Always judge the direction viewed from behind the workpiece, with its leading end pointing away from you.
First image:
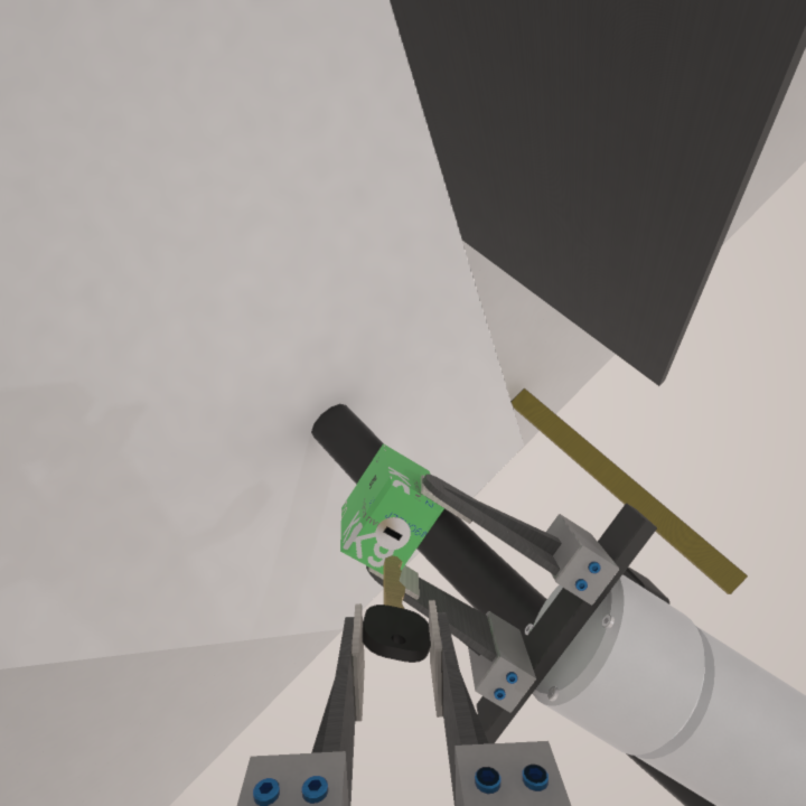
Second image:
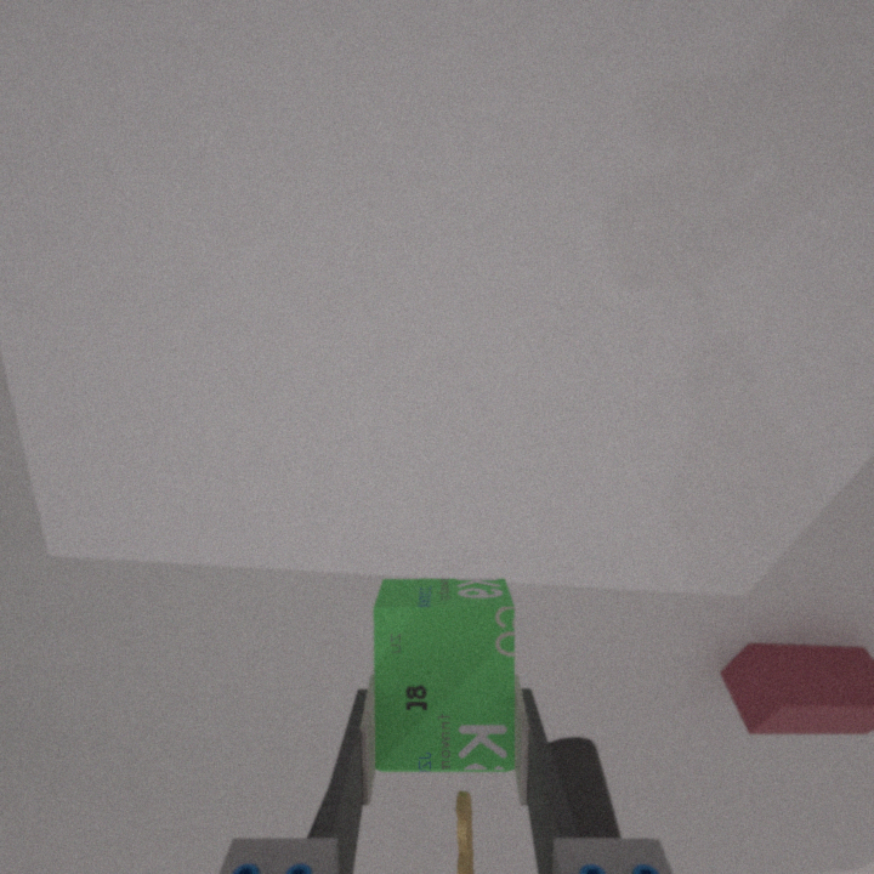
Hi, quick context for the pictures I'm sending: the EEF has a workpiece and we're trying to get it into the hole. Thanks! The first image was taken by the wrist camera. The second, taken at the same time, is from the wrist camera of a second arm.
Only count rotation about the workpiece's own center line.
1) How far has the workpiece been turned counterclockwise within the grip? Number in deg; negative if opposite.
-16.1
